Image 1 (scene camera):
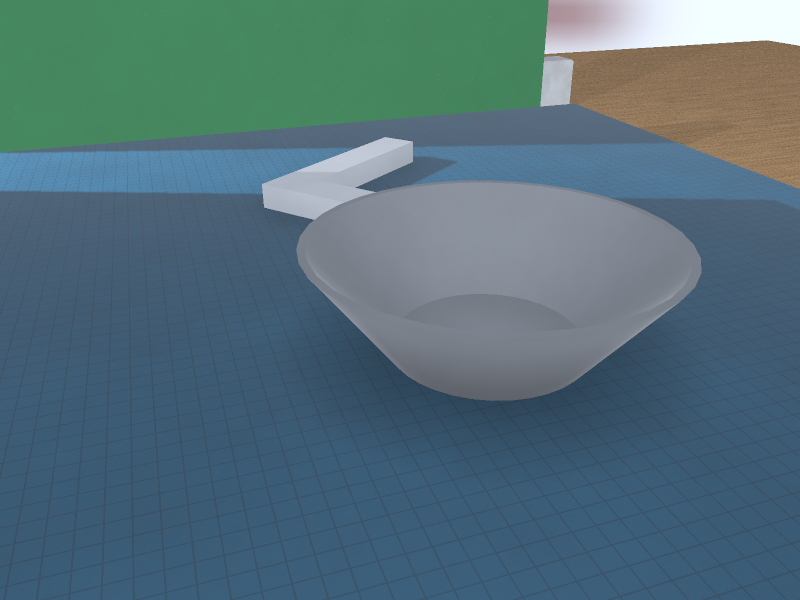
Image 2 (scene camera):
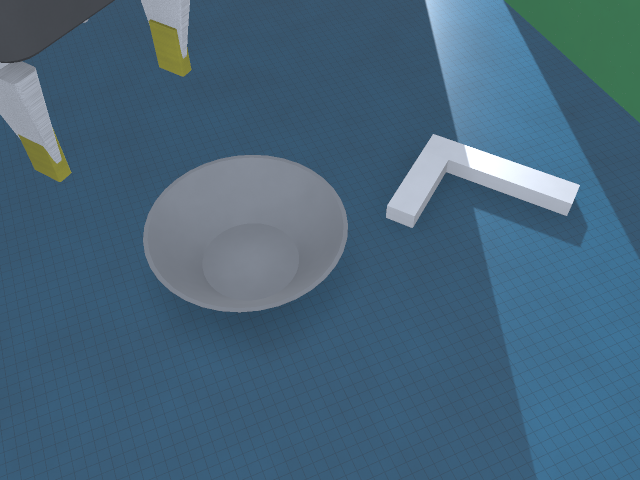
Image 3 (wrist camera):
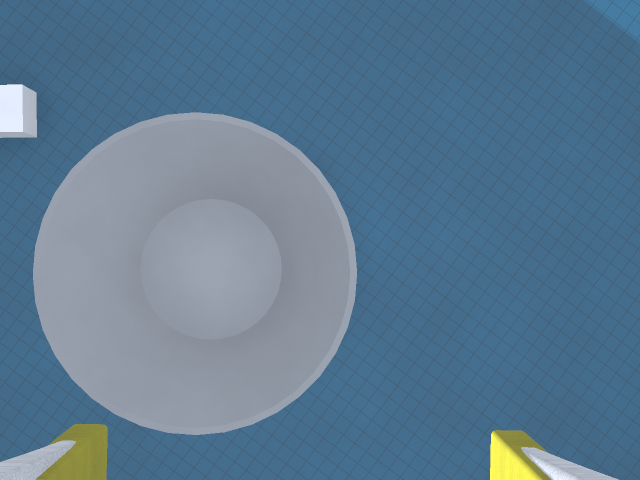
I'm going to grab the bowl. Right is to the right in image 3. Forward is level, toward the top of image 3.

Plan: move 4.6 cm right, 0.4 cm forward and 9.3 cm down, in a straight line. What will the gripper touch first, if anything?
Nothing
